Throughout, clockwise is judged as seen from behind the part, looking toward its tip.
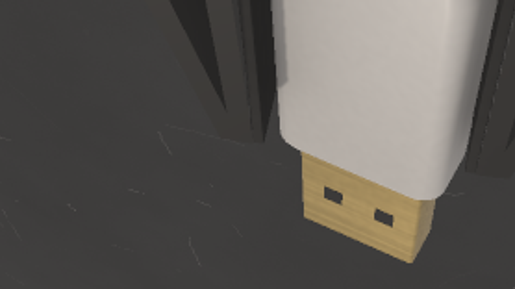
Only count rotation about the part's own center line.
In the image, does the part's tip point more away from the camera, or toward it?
Away
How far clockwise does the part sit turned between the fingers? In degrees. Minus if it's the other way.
+17
